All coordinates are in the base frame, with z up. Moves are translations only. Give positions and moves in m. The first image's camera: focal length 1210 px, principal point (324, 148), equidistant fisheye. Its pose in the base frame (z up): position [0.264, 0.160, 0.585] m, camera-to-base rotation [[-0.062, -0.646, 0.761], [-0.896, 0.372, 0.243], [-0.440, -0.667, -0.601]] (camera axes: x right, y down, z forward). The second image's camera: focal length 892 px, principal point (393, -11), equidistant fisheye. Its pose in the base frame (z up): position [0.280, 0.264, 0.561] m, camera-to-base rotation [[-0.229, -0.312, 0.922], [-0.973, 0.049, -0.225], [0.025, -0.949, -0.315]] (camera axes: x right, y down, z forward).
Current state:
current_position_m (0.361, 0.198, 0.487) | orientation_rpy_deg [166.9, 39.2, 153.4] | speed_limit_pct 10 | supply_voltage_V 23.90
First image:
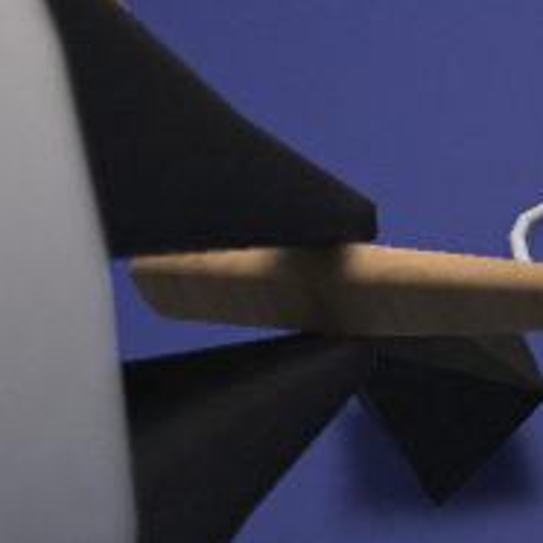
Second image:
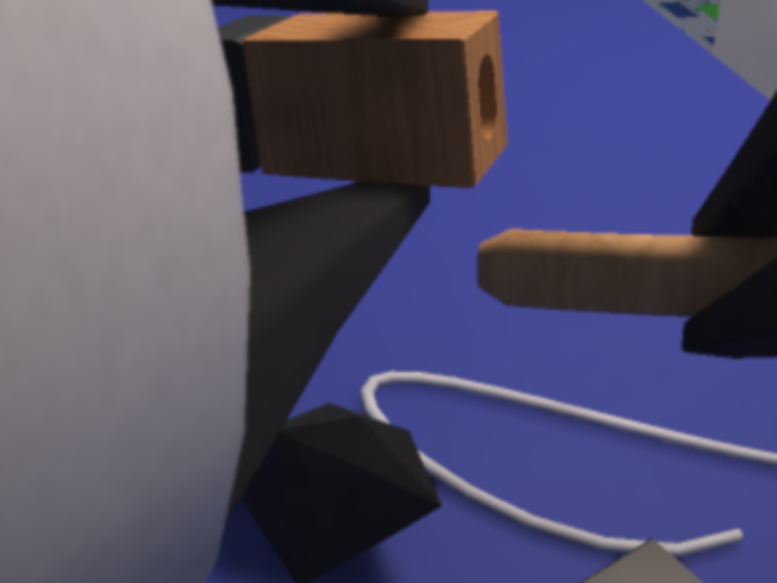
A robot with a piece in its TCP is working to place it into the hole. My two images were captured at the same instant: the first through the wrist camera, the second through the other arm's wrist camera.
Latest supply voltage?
23.90 V
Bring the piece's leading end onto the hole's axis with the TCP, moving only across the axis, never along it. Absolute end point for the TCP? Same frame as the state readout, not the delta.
(0.377, 0.190, 0.505)
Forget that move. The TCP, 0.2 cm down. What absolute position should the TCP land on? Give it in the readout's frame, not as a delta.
(0.361, 0.198, 0.485)
